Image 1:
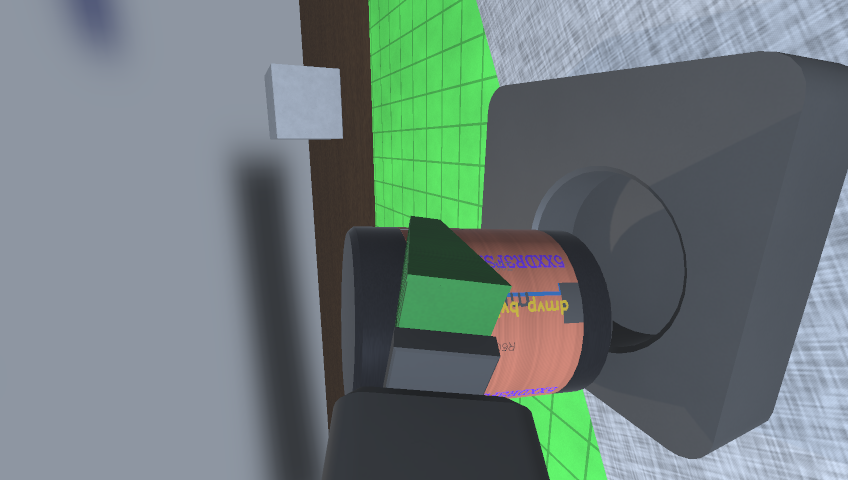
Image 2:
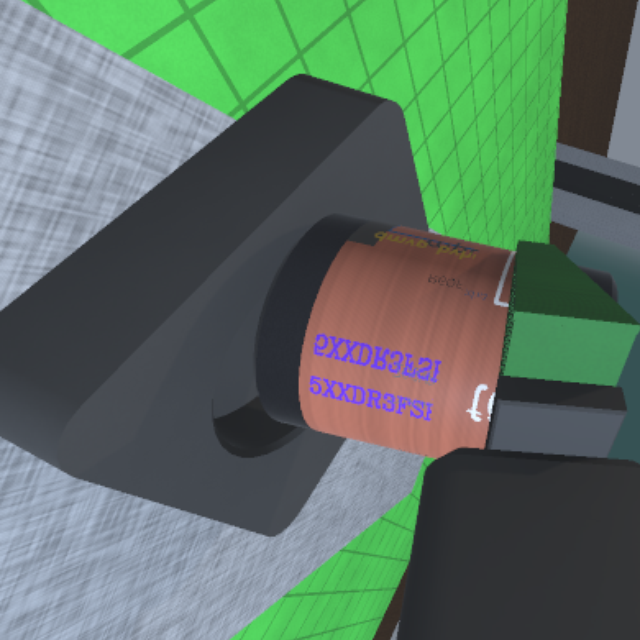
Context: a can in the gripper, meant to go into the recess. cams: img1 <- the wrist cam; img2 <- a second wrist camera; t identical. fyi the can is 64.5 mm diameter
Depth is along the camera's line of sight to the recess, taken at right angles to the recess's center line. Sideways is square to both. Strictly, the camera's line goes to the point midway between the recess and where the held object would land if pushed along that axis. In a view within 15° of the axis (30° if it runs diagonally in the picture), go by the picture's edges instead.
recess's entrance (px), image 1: (592, 259)
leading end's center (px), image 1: (559, 308)
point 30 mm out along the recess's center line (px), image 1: (532, 269)
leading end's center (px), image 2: (316, 313)
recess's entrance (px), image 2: (307, 352)
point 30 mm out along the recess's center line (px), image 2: (383, 385)
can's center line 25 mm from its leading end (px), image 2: (394, 331)
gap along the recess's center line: 8 mm
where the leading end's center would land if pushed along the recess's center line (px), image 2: (295, 305)
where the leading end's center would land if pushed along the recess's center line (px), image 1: (573, 304)
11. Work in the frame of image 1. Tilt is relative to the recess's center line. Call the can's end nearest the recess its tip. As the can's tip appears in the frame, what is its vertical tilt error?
Tip tilted down
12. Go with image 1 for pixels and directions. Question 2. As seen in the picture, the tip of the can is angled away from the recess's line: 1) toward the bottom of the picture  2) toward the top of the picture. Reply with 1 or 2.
1
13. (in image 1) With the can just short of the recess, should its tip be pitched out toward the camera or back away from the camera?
Back away from the camera
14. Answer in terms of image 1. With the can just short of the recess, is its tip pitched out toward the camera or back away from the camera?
Out toward the camera
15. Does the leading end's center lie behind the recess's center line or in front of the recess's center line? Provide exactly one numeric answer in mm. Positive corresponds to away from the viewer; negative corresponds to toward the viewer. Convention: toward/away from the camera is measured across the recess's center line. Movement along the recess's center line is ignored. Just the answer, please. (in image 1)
16
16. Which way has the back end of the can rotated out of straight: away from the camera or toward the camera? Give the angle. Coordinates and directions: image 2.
Away from the camera, 7°
